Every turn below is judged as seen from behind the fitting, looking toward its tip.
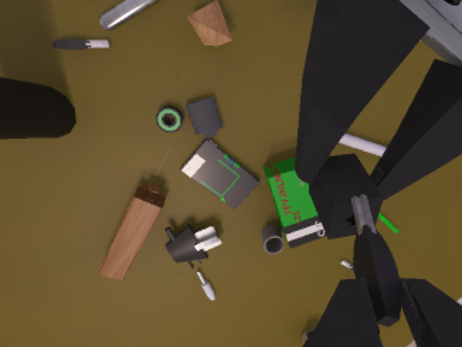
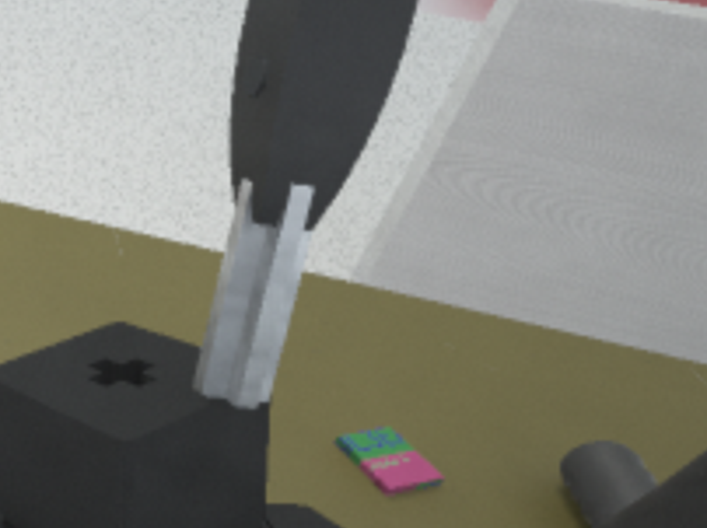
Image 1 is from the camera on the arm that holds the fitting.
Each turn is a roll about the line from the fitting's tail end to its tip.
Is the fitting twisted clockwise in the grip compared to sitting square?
yes
